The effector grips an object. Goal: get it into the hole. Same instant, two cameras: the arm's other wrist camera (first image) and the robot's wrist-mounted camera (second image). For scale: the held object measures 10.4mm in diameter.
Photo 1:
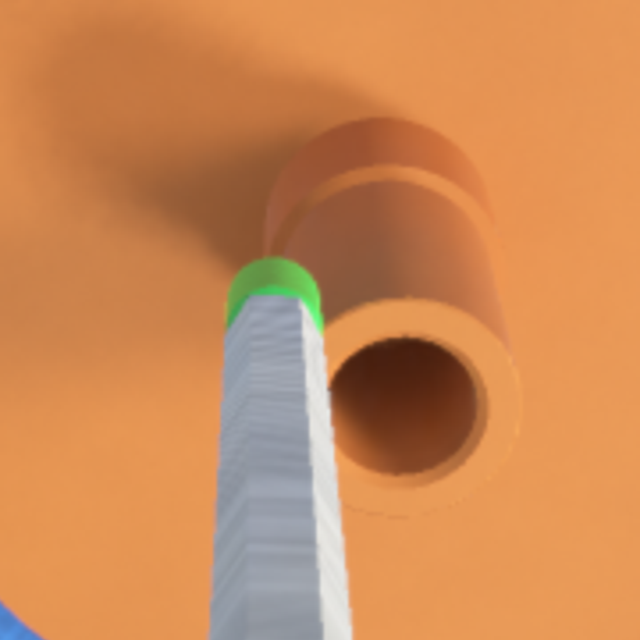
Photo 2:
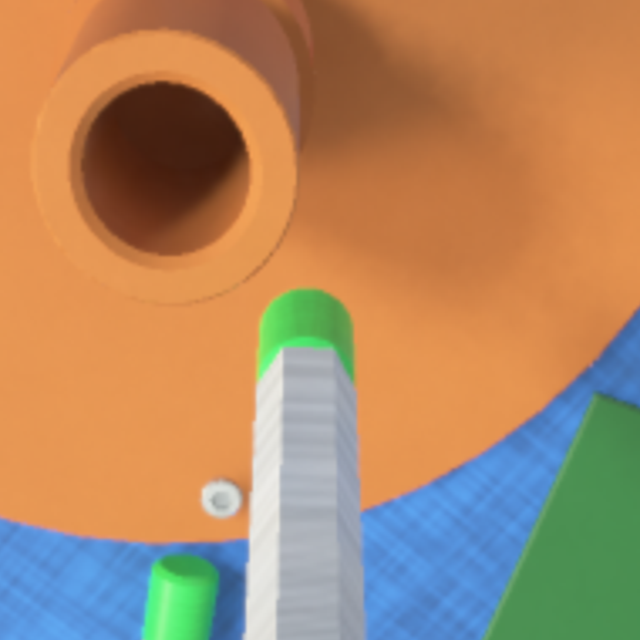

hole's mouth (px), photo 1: (401, 412)
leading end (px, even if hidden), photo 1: (273, 300)
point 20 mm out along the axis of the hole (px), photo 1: (411, 491)
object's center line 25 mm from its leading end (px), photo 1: (274, 368)
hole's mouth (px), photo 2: (165, 173)
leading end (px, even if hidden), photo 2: (306, 328)
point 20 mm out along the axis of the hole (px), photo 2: (154, 225)
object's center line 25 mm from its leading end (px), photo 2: (306, 438)
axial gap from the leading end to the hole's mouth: 3.6 mm
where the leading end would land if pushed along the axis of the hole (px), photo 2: (306, 318)
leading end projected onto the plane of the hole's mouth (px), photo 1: (273, 288)
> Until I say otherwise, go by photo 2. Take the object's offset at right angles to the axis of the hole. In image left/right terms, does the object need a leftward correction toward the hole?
Yes
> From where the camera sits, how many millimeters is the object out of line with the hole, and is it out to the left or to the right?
16.7 mm, to the right
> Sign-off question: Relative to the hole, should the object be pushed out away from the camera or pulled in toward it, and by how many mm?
In toward the camera, 14.0 mm
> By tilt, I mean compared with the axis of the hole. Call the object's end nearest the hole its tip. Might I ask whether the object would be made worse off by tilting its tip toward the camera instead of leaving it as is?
Yes
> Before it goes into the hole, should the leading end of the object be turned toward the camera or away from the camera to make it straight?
away
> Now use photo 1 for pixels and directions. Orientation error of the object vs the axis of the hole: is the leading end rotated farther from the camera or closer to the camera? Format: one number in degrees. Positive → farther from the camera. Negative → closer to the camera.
+6.9
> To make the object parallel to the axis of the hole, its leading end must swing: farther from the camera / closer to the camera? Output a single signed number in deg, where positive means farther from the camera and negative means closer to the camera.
-6.9
